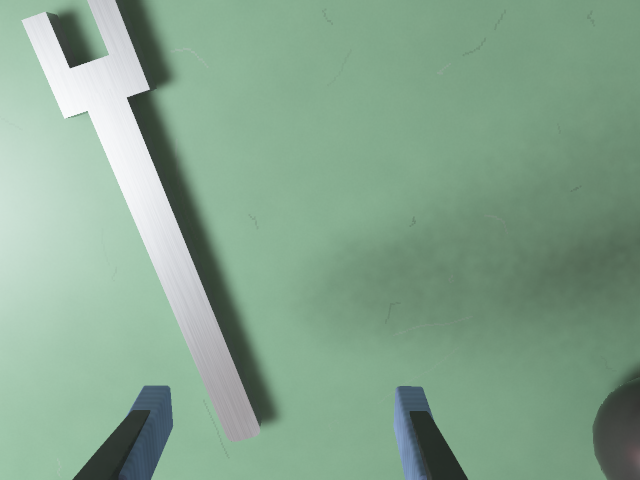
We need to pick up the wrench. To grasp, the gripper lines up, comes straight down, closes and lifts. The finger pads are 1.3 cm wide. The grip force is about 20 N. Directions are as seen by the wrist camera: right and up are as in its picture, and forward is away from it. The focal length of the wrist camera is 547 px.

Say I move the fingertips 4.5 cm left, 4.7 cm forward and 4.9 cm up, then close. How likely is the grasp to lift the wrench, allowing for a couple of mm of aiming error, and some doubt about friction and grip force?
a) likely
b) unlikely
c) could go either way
a
